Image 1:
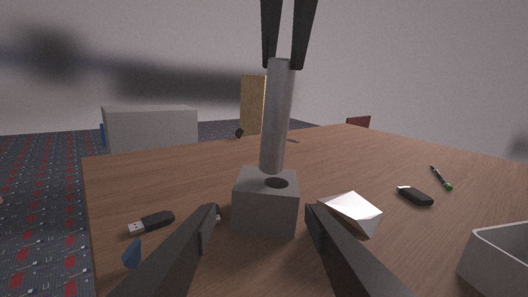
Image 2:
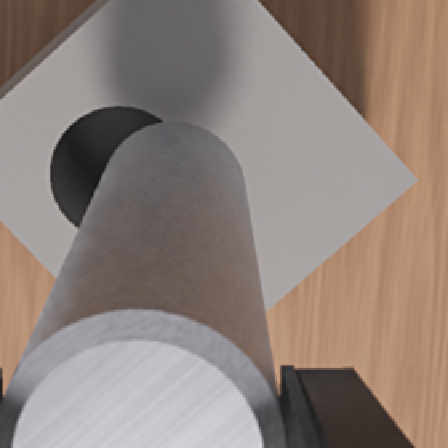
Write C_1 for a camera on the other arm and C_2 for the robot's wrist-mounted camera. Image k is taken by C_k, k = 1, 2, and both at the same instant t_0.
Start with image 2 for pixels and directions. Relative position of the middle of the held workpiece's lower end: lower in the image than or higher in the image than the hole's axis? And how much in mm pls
0.4 mm lower
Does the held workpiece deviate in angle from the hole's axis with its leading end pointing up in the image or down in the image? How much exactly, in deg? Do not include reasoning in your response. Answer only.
2° down
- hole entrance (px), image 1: (276, 182)
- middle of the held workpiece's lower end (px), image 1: (270, 169)
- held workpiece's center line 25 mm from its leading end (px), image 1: (272, 147)
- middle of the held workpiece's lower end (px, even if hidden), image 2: (174, 190)
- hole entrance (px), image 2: (119, 174)
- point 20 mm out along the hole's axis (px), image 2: (117, 201)
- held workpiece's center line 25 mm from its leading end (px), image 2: (169, 224)
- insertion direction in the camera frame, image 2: [-0.02, -0.15, 0.99]
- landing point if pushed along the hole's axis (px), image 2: (172, 176)
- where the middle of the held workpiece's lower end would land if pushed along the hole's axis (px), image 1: (269, 179)
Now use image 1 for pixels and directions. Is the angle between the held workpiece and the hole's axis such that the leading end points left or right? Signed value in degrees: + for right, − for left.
-1
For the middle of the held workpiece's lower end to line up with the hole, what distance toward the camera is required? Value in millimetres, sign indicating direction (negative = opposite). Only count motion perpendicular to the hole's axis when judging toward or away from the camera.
+6.9
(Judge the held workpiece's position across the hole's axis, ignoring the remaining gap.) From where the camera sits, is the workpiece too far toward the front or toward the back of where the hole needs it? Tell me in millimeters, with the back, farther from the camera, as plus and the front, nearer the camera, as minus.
+6.9 mm
